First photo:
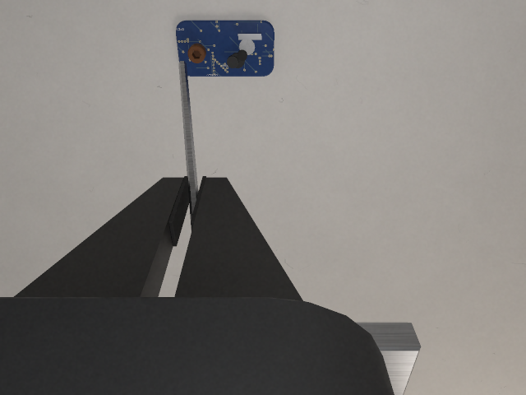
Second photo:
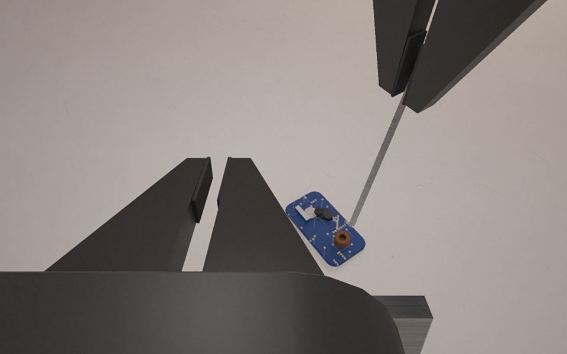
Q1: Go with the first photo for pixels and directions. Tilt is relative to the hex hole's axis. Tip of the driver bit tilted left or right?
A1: Left
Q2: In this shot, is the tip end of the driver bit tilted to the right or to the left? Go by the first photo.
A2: It's tilted to the left.
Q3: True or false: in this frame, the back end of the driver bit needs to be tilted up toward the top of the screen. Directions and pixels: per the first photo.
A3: True
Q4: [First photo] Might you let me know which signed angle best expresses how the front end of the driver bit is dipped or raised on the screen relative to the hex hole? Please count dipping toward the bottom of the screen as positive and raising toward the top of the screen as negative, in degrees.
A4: -24°
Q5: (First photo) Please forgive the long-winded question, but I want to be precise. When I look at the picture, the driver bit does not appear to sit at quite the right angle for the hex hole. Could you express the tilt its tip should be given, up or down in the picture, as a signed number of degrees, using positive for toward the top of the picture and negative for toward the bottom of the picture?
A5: -24°
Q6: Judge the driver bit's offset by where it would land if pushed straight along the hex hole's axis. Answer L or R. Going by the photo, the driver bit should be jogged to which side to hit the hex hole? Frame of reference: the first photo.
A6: R
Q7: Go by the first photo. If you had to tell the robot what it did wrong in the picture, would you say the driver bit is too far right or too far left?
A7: I'd say it's too far left.
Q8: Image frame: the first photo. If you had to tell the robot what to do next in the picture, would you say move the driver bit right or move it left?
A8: I'd say move it right.
